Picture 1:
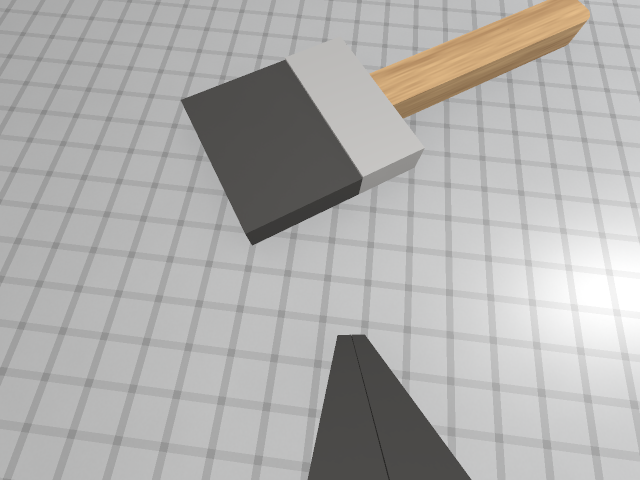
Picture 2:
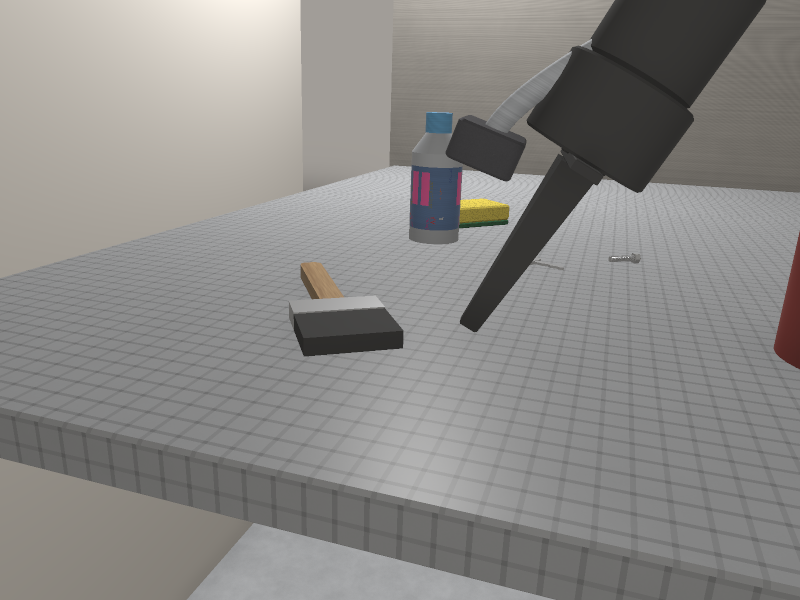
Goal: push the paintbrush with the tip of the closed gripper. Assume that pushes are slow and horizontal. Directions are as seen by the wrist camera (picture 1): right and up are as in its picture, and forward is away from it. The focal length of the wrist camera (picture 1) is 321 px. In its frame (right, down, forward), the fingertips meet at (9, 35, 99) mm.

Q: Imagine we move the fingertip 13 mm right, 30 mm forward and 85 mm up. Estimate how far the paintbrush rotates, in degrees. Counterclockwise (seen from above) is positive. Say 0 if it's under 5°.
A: 0
